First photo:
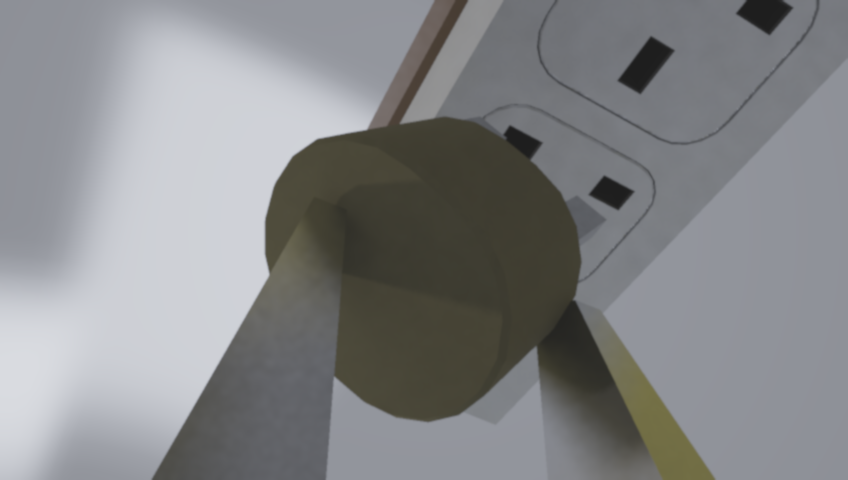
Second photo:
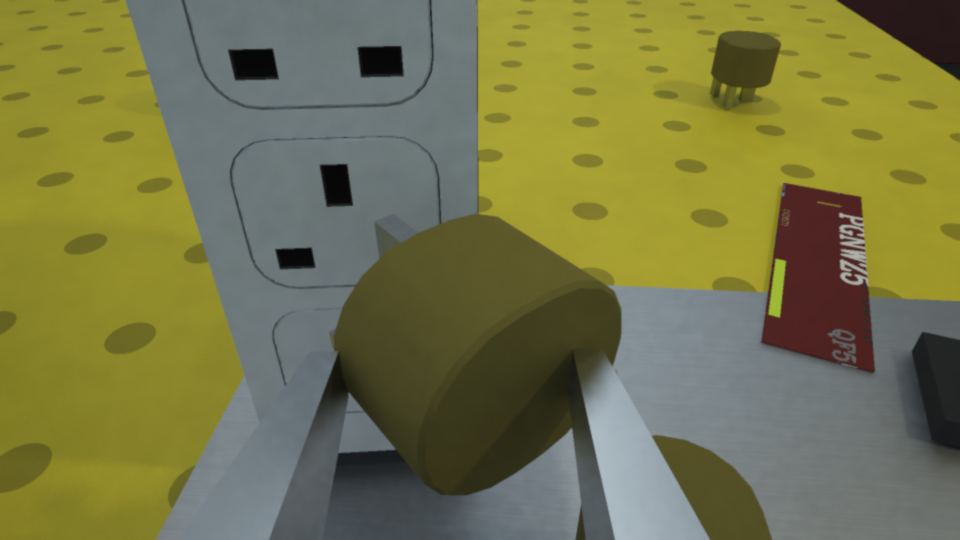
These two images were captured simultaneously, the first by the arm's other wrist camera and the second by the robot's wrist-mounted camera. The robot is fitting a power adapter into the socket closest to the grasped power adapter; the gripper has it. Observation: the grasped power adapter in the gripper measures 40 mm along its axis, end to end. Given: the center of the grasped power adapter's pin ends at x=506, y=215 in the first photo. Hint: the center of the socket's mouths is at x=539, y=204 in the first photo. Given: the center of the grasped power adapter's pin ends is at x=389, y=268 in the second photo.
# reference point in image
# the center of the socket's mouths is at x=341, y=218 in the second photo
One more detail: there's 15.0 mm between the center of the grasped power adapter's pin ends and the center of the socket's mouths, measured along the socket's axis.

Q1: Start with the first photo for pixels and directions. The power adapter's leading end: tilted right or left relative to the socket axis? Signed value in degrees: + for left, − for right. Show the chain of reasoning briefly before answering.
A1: Leading end at x=506, y=215
30 mm back along its center line: x=414, y=261
If it were straight, that would be at x=518, y=332
The difference has a component of 92.1 px left
At about 7.07 px/mm, that's 92.1 / 7.07 = 13.0 mm
Its rear end leans asin(13.0 / 30) = 26° that way, so its leading end points right
Answer: -26
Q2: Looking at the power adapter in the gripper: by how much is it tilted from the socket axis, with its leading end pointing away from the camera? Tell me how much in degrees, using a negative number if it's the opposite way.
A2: 24
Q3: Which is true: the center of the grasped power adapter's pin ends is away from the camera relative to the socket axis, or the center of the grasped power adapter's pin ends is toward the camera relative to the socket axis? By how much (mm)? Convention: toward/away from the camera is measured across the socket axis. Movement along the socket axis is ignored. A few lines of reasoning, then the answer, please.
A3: The first photo: leading end at x=506, y=215, socket at x=539, y=204
The second photo: leading end at x=389, y=268, socket at x=341, y=218
Let g be the gap along the axis, d the offset away from the first photo's camera, and s the offset to the right in the first photo
s ≈ -6.3 mm
In the first photo it looks 0.8 mm out along the axis: 0.54 g + 0.84 d + 0.04 s = 0.8
In the second photo it looks 7.2 mm out along the axis: 0.53 g - 0.45 d + 0.72 s = 7.2
Solving: g = 15.0 mm, d = -8.4 mm
Answer: Toward, 8.4 mm
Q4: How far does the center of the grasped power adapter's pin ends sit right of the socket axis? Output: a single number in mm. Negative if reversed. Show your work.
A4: Leading end at x=506, y=215, socket at x=539, y=204
Gap along the axis ≈ 15.0 mm
Pushed straight in, it lands at x=502, y=174
Its miss has a component of 31.5 px left
Scale that way ≈ 5.0 px/mm
Offset = 31.5 / 5.0 = 6.3 mm
Answer: -6.3
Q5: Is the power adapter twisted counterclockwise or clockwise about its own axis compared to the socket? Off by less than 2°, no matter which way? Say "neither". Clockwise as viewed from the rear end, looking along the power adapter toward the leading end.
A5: neither
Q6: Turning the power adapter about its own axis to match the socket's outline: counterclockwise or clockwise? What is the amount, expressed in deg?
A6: Clockwise, 1°
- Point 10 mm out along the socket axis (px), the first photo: x=544, y=232
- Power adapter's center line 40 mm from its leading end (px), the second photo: x=532, y=392
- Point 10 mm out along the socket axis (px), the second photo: x=335, y=245
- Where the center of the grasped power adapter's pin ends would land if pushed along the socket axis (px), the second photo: x=392, y=226
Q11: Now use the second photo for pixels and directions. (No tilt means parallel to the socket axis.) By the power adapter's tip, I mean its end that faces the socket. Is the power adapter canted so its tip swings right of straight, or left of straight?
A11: Left
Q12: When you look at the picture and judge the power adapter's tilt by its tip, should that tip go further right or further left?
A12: The tip should go further right.
